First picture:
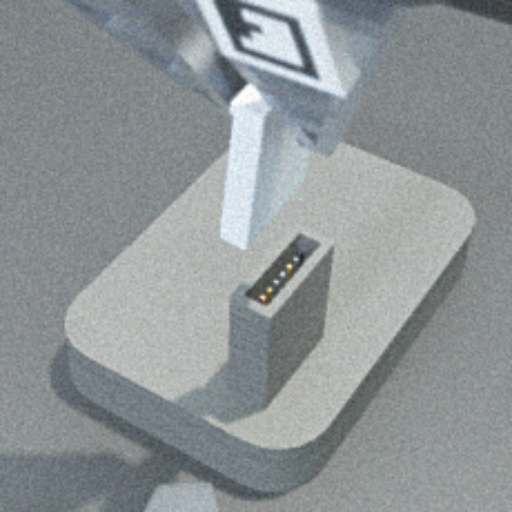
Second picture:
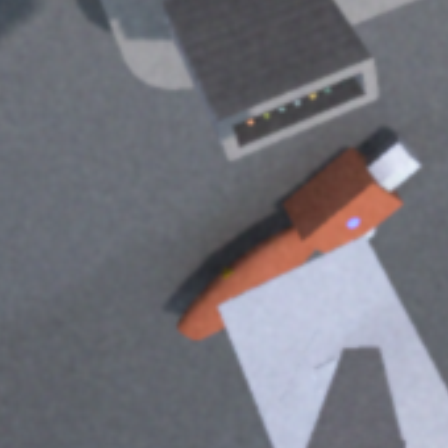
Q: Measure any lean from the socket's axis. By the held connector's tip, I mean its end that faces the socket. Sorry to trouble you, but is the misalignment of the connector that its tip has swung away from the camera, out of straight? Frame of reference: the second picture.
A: No

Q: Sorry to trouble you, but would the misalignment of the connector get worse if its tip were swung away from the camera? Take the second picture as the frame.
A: No

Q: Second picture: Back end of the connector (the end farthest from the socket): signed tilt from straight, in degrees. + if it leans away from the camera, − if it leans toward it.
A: 4°

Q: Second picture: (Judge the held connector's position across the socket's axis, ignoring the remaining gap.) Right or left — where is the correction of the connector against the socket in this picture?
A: Right

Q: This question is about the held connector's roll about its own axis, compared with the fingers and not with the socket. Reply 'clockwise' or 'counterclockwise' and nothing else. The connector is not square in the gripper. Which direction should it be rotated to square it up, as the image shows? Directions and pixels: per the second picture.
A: clockwise
